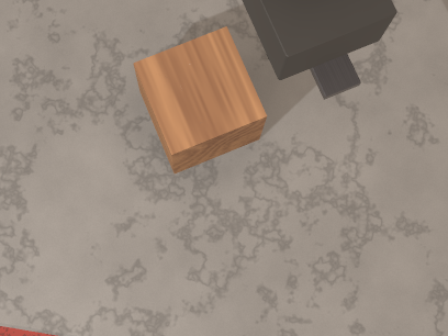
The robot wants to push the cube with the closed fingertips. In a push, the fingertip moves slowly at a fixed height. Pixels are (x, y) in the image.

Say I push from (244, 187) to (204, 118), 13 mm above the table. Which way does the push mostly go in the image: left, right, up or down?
up

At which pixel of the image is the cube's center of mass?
(199, 103)

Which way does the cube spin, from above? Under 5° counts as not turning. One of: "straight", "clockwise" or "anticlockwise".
straight
